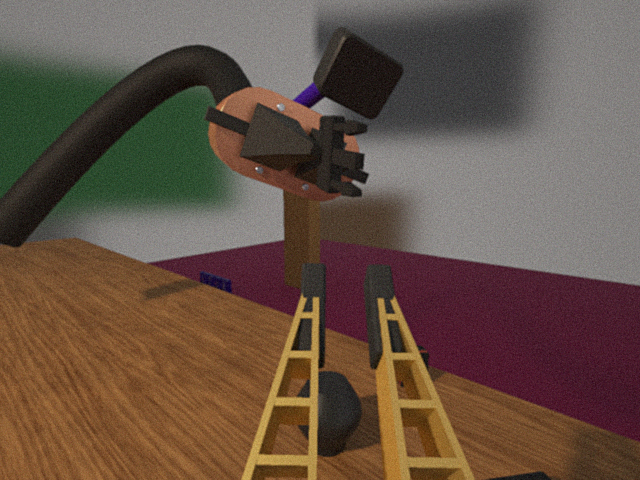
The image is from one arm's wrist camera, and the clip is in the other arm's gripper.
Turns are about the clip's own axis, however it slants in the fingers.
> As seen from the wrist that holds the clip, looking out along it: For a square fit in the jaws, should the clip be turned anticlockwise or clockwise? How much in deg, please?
anticlockwise, 20°
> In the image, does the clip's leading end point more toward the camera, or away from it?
toward
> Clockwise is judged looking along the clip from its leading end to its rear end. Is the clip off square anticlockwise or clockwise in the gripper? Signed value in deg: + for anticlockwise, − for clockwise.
20
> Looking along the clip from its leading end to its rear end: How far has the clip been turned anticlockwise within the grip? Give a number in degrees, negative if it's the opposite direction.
20
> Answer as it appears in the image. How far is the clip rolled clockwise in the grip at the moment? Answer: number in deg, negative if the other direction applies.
-20
